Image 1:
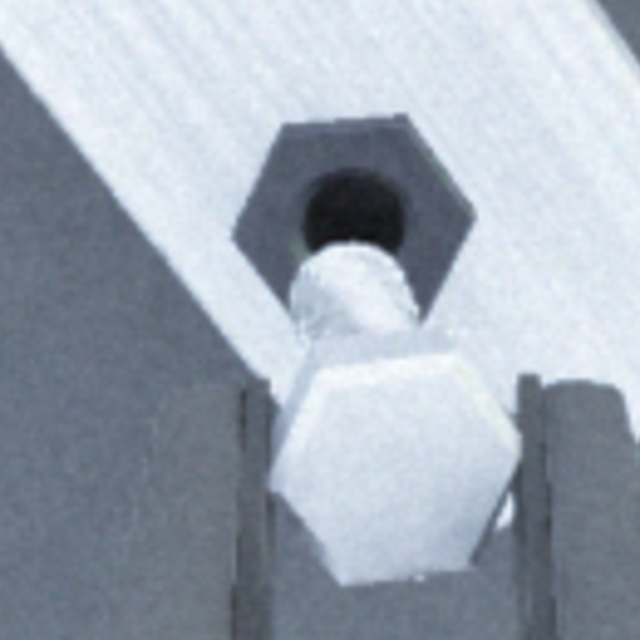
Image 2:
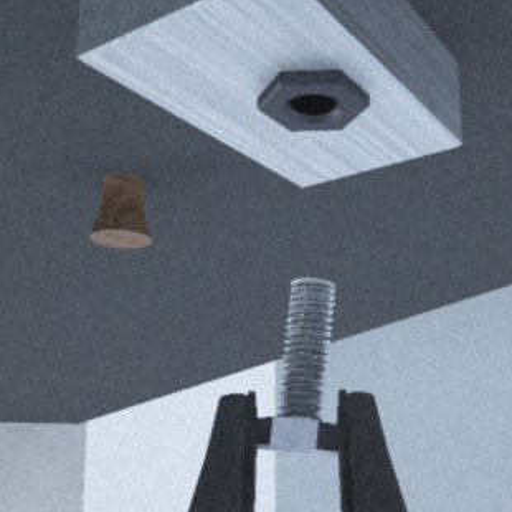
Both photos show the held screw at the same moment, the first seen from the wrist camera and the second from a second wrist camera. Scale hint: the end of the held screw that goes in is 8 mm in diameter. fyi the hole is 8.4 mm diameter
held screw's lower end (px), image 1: [348, 300]
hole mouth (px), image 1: [353, 230]
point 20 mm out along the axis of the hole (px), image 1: [349, 320]
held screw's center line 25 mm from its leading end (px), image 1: [392, 447]
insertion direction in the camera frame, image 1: [-0.06, -0.31, 0.95]
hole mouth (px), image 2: [313, 109]
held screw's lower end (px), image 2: [313, 283]
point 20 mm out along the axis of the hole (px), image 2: [314, 219]
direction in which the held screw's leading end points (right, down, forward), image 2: [0.10, -0.98, 0.17]
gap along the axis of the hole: 29.8 mm
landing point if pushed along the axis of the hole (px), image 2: [311, 123]
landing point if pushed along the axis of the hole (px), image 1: [355, 168]
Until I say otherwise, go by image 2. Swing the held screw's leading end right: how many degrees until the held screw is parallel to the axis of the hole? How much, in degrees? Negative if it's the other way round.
-6.5
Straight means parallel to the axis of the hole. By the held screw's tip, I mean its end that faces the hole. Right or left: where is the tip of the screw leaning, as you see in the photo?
right
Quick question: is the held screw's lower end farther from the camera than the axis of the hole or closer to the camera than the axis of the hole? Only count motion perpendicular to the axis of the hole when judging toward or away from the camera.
farther
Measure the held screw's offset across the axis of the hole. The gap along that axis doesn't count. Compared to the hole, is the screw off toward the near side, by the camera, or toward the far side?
Toward the far side, 5.1 mm.
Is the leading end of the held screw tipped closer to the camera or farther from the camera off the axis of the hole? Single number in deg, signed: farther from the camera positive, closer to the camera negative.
-1.3
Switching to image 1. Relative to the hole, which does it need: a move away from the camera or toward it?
away
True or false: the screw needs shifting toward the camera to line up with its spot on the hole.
False
